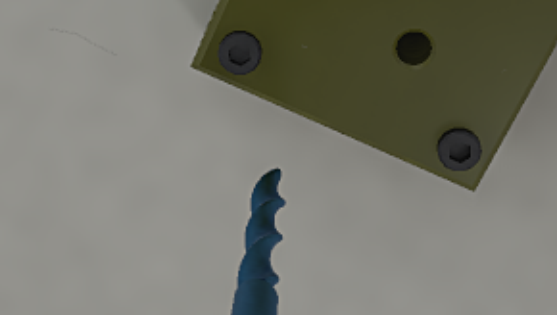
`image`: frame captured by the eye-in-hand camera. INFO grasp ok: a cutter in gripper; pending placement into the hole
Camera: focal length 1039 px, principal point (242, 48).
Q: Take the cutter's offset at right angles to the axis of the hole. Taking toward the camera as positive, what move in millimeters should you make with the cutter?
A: 13.9 mm

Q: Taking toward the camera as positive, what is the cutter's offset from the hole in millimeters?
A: -13.9 mm

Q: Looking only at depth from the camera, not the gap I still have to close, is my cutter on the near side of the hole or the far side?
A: It's on the far side.

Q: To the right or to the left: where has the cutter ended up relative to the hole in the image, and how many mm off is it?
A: To the left, 20.5 mm

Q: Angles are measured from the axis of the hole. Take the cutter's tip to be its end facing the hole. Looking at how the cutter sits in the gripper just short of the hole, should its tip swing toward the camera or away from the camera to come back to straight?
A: Its tip should swing 4° toward the camera.

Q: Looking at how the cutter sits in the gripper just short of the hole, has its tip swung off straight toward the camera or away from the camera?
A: Its tip has swung 4° away from the camera.
